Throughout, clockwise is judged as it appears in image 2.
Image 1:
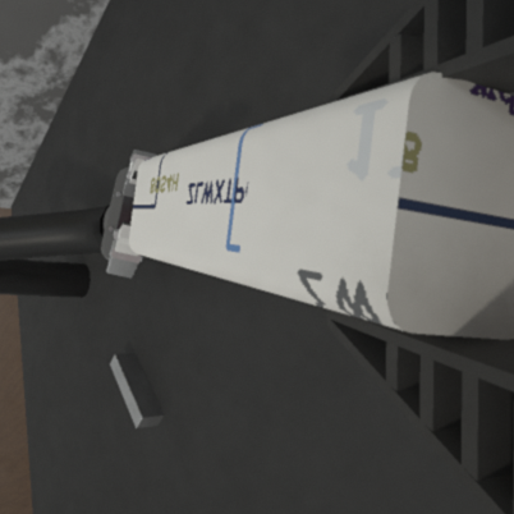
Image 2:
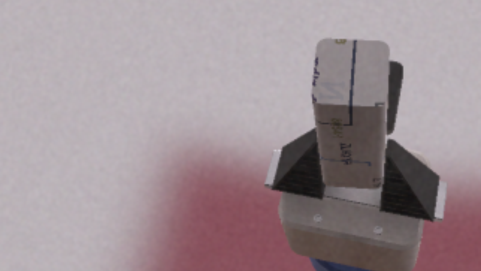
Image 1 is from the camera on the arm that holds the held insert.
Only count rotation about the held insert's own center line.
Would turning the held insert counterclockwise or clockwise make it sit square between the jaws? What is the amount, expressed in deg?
7° clockwise
